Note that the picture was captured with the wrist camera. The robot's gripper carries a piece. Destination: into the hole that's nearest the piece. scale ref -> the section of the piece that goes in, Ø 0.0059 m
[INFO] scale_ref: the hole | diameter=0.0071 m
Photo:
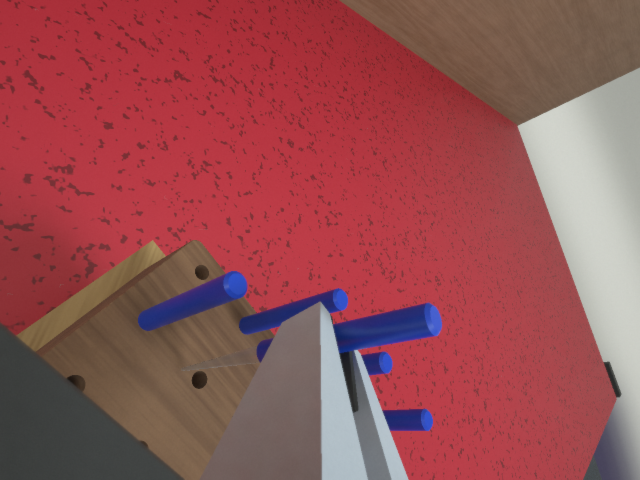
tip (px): [182, 369]
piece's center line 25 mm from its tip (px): [221, 361]
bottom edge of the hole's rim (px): [200, 388]
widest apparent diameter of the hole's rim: 18 px
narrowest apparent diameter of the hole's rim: 15 px
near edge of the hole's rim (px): [191, 381]
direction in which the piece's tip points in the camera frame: [-0.77, 0.30, 0.56]

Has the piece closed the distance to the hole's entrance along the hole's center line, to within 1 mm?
yes
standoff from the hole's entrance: 0.2 mm

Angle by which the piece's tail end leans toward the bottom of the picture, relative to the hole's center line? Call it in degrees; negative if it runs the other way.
-0.3

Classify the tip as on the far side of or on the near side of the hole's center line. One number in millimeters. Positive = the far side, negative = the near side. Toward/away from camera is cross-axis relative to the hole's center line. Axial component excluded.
-7.2

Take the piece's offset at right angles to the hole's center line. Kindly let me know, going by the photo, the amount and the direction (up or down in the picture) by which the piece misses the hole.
Up, 5.1 mm

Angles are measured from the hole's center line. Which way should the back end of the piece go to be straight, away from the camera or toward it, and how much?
Toward the camera, 6.0 degrees.
